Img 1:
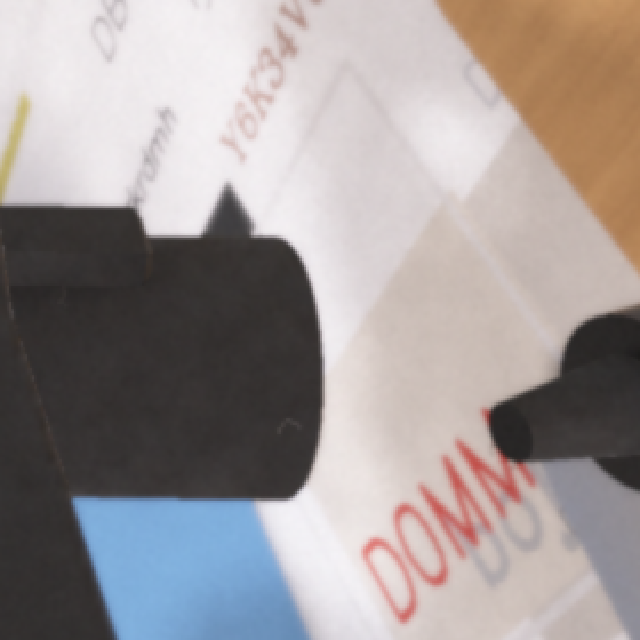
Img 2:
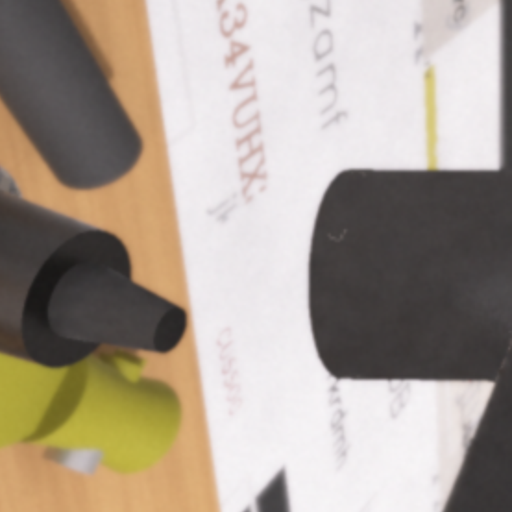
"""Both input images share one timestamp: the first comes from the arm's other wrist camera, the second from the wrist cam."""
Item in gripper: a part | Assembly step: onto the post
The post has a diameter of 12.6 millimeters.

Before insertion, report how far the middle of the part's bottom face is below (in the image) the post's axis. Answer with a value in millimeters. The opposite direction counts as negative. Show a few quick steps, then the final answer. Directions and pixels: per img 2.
Leading end at (343, 273), post at (171, 330)
Gap along the axis ≈ 9.7 mm
Pushed straight on, it lands at (240, 241)
Its miss has a component of 106.3 px toward the top of the picture
Scale that way ≈ 12.97 px/mm
Offset = 106.3 / 12.97 = 8.2 mm
Final answer: -8.2
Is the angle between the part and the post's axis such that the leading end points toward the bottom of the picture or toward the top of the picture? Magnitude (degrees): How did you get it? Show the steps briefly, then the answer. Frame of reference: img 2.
Leading end at (343, 273)
10 mm back along its center line: (467, 274)
If it were straight, that would be at (454, 308)
The difference has a component of 37.2 px toward the top of the picture
At about 12.91 px/mm, that's 37.2 / 12.91 = 2.9 mm
Its tail end leans asin(2.9 / 10) = 17° that way, so its leading end points toward the bottom of the picture
Final answer: 17 degrees down
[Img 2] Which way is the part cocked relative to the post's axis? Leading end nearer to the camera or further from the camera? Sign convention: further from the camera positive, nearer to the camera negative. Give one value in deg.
-8
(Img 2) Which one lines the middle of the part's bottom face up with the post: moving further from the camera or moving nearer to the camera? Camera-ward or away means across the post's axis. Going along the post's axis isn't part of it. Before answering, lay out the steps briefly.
Img 2: leading end at (343, 273), post at (171, 330)
Img 1: leading end at (283, 367), post at (509, 432)
Let g be the gap along the axis, d the offset away from img 2's camera, and s the offset downward in img 2
s ≈ -8.2 mm
In img 2 it looks 10.1 mm out along the axis: 0.83 g + 0.56 d + 0.03 s = 10.1
In img 1 it looks -7.2 mm across the axis (down is positive): -0.91 d + 0.41 s = -7.2
Solving: g = 9.6 mm, d = 4.2 mm
Final answer: nearer
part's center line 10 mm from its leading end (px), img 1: (124, 365)
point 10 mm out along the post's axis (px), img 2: (282, 367)
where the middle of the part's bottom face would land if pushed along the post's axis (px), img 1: (414, 338)
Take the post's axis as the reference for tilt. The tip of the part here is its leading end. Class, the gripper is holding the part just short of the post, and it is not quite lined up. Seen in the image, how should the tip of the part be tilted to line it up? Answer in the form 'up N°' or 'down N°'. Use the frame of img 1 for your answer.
up 14°
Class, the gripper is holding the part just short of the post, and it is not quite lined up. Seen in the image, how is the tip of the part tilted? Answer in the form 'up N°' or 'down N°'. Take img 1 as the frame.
down 14°
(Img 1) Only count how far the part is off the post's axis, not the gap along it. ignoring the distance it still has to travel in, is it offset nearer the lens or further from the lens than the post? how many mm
further from the lens, 6.0 mm
